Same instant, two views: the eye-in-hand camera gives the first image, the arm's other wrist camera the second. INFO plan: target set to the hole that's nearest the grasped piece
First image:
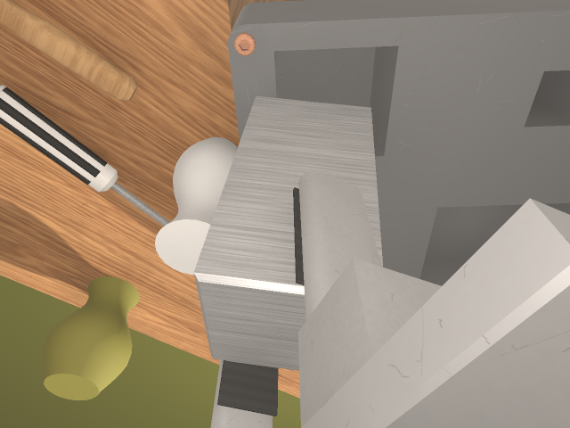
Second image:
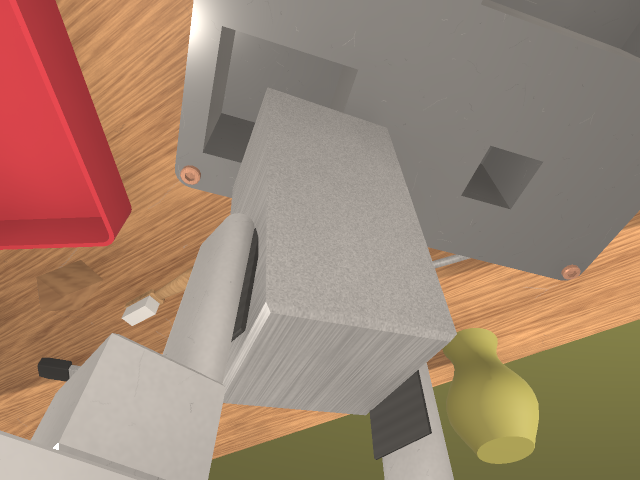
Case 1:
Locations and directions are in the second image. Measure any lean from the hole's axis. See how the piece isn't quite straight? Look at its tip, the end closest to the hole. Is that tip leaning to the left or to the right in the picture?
Left
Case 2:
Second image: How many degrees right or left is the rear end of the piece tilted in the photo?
6° right.
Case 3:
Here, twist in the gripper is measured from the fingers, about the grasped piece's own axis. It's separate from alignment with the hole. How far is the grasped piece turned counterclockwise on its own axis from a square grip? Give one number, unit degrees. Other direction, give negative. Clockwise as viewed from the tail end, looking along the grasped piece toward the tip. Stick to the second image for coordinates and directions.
20
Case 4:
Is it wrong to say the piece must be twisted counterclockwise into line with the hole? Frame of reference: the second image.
No
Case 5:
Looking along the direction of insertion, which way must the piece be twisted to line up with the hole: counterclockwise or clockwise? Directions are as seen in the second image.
counterclockwise
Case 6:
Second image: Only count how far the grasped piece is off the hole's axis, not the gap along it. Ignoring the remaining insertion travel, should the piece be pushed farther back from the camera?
No.
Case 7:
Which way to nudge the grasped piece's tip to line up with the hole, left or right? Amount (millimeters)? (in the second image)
left, 11.0 mm
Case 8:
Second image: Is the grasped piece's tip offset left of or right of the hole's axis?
right
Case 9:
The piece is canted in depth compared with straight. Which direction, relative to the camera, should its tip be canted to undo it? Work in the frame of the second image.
Away from the camera
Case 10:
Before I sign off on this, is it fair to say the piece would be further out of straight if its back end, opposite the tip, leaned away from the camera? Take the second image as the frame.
Yes
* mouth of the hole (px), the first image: [333, 108]
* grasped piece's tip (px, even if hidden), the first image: [308, 147]
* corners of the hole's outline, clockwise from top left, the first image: [274, 51], [398, 45], [384, 156], [279, 159]
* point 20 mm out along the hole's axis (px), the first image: [340, 133]
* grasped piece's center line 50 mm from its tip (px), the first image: [294, 256]
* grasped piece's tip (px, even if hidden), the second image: [306, 157]
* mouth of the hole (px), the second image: [275, 113]
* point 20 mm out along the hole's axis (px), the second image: [269, 141]
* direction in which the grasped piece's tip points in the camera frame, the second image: [-0.08, -0.72, 0.68]
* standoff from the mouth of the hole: 4.6 mm
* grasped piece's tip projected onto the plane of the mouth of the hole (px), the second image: [306, 150]
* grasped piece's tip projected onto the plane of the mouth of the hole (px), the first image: [307, 141]
